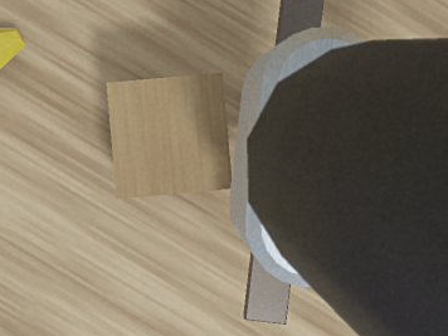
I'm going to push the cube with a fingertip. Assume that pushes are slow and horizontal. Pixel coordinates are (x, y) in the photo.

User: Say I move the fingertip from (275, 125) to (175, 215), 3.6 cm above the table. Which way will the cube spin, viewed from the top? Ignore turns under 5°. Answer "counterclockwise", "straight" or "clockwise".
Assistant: clockwise
